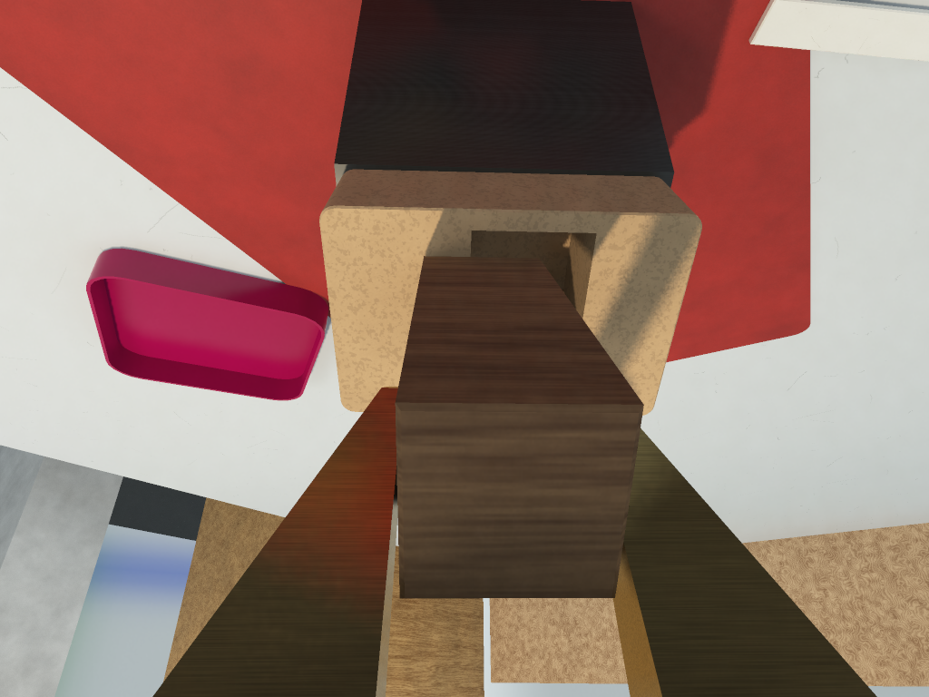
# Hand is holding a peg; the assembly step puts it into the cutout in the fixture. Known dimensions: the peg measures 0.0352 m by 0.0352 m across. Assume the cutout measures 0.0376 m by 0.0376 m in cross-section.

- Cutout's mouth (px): (528, 287)
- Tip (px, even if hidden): (479, 311)
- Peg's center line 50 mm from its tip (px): (490, 374)
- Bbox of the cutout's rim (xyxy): [467, 230, 596, 338]
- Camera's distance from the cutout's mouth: 18.3 cm
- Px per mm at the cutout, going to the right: 3.2
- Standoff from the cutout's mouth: 4 mm
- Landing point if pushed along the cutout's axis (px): (479, 305)

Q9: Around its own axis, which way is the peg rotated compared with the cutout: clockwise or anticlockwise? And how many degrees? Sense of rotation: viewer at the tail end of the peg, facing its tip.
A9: 0°

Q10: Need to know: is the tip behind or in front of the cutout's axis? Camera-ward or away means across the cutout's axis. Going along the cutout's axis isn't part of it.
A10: Behind

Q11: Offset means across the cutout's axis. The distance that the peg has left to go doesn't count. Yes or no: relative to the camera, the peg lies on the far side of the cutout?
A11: Yes

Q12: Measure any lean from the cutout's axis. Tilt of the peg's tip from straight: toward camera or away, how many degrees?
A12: Away, 12°

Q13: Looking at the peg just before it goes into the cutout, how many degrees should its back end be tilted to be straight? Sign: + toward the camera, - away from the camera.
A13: -12°

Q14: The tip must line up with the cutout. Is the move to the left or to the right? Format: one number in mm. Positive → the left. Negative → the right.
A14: -16

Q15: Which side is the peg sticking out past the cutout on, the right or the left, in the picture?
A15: left
